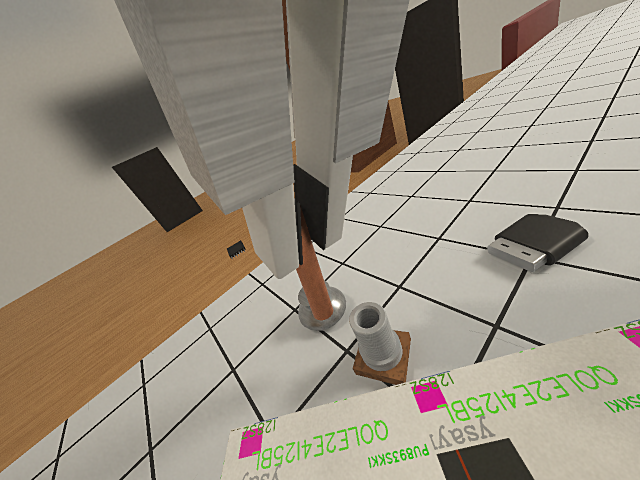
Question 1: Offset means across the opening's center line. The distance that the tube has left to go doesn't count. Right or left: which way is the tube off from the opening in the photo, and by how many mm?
Left, 19.3 mm
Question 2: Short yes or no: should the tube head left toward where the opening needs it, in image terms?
No
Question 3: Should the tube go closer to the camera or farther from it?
Closer
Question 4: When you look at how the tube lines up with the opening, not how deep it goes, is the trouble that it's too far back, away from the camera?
Yes
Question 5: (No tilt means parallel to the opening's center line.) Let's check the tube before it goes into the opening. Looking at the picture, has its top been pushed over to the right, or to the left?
Right
